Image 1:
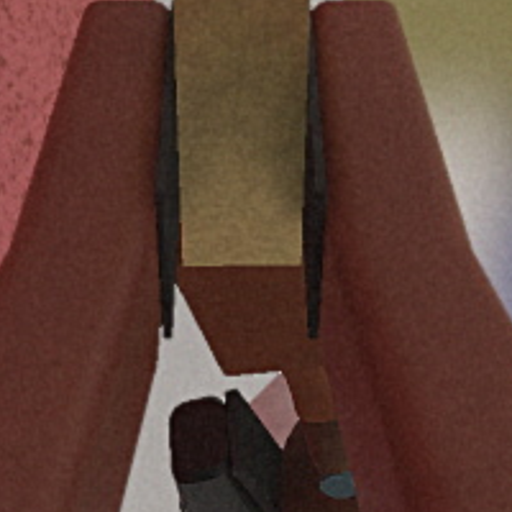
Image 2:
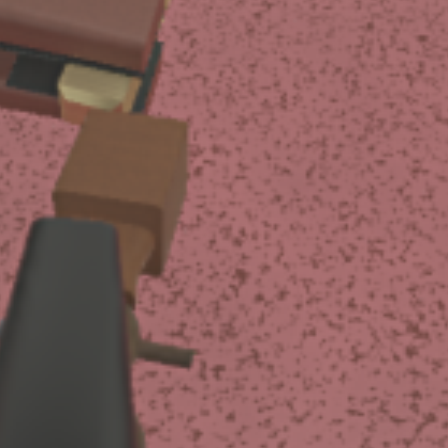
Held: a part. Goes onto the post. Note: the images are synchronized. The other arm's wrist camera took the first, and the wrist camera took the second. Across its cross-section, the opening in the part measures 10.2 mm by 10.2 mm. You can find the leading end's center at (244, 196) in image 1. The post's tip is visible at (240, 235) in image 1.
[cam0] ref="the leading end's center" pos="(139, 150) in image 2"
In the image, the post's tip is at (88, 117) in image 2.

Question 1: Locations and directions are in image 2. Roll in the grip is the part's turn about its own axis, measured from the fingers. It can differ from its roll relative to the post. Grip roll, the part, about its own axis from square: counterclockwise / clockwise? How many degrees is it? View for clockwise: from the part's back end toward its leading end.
9 degrees counterclockwise
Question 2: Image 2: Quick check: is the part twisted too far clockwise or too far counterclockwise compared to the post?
counterclockwise
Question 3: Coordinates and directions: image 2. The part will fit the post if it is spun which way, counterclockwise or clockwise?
clockwise
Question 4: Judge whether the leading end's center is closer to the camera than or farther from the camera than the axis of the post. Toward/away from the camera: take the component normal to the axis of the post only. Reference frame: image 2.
closer
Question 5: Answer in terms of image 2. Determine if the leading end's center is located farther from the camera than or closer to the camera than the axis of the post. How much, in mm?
2 mm closer
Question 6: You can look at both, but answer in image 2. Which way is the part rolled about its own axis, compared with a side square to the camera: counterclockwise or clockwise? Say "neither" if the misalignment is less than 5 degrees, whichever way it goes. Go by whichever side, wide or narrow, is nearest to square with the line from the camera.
counterclockwise
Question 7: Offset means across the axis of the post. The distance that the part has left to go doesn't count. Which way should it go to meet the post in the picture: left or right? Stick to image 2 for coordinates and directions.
Left
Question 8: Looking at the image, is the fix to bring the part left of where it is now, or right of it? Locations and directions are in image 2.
The fix is to bring it left.
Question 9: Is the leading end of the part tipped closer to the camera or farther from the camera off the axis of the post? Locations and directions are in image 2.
farther
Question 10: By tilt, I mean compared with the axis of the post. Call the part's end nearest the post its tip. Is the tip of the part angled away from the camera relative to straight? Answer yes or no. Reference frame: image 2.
yes
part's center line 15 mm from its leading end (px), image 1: (290, 298)
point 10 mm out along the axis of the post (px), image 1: (240, 316)
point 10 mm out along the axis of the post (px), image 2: (66, 173)
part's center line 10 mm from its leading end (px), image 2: (122, 198)
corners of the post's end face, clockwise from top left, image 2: (64, 99), (110, 111), (110, 134), (67, 122)
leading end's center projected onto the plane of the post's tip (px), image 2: (146, 131)
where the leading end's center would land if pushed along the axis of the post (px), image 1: (245, 168)
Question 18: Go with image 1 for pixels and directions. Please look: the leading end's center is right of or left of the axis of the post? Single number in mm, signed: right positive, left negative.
0
